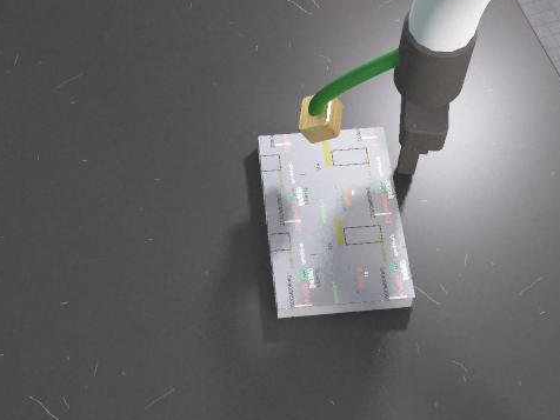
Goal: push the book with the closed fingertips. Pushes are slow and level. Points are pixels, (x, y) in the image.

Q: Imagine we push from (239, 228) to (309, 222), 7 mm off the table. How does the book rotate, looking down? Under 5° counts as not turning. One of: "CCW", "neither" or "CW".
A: neither
